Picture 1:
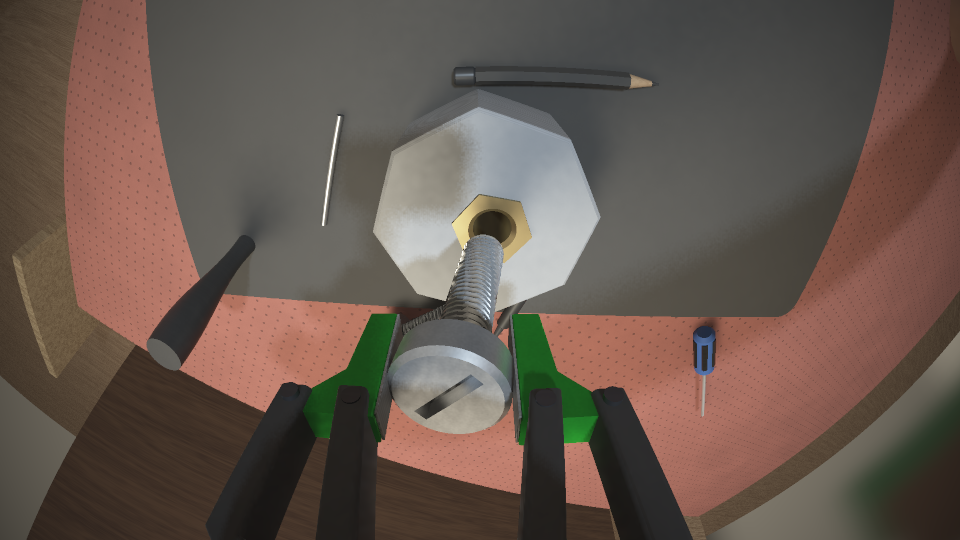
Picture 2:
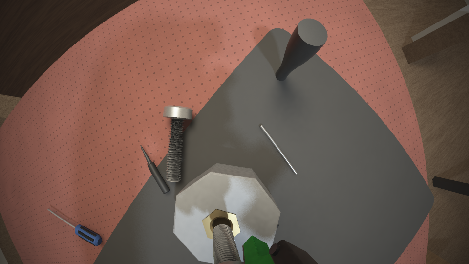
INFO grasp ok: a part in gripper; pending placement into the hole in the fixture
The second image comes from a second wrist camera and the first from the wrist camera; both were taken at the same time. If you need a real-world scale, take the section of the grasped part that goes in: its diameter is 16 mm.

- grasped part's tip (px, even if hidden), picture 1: [483, 252]
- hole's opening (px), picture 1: [492, 230]
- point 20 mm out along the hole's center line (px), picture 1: [494, 255]
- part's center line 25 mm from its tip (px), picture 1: [475, 285]
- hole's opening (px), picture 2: [221, 226]
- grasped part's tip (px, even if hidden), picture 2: [222, 232]
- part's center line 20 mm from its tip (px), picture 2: [224, 244]
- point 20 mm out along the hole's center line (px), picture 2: [219, 237]
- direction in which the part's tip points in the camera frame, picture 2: [-0.12, 0.07, 0.99]
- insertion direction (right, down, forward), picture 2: [0.02, 0.00, 1.00]
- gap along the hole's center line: 17.0 mm
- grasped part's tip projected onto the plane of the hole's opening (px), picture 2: [223, 223]
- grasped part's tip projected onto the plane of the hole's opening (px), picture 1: [483, 231]
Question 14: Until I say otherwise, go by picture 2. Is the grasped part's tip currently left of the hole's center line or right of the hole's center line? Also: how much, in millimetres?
1.6 mm right
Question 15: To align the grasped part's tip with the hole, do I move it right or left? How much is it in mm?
1.6 mm left
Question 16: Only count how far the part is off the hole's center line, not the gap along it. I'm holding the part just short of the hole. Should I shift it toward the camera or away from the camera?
I should shift it away from the camera.
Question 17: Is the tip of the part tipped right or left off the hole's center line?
left
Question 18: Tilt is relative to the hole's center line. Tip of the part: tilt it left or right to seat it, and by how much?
Right by 8°
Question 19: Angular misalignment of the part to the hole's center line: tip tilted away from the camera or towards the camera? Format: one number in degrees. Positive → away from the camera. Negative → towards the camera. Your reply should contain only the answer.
5
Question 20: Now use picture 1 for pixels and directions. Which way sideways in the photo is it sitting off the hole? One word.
left
